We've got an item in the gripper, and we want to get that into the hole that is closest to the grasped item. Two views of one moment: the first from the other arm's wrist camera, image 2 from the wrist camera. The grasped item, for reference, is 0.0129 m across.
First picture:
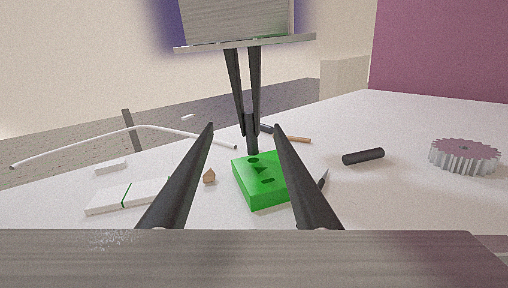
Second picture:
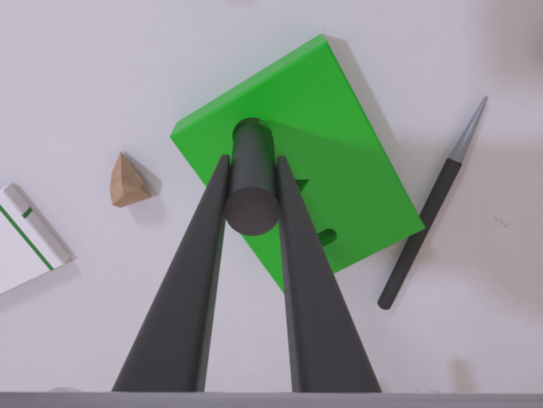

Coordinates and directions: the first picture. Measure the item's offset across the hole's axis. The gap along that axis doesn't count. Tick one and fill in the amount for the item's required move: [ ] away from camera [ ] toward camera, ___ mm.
Toward camera, 1 mm
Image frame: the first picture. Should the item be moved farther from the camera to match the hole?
No
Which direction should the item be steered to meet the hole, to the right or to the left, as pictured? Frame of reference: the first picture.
It should be steered to the left.
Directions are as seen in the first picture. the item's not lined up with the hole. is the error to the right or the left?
to the right
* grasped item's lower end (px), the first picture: (253, 153)
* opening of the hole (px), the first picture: (253, 160)
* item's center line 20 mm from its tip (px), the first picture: (251, 137)
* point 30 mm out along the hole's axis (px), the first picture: (250, 135)
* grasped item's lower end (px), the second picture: (253, 142)
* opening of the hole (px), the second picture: (252, 136)
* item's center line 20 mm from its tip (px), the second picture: (253, 166)
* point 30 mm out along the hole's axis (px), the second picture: (251, 171)
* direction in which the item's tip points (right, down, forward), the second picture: [-0.03, -0.44, 0.90]
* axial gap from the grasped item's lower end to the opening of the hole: 8 mm
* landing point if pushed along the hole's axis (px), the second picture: (254, 134)
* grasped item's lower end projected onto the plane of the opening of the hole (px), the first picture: (253, 159)
